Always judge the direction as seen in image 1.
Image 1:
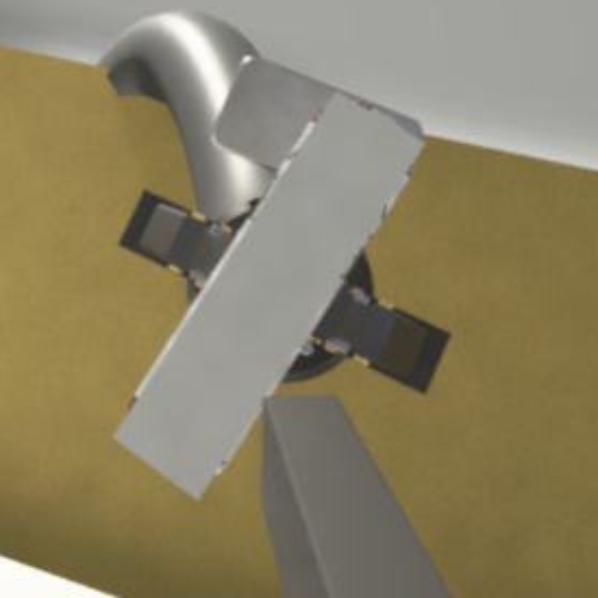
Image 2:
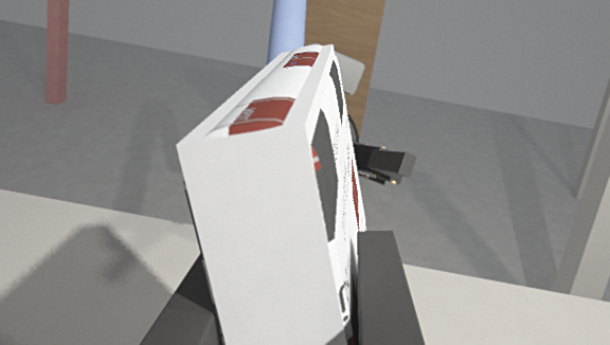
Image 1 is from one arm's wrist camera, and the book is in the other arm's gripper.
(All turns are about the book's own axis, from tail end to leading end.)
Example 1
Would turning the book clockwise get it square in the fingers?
no

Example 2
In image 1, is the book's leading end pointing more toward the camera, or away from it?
toward

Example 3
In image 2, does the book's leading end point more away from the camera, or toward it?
away

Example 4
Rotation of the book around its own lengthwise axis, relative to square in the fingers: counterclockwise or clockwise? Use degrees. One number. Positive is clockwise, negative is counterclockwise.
8
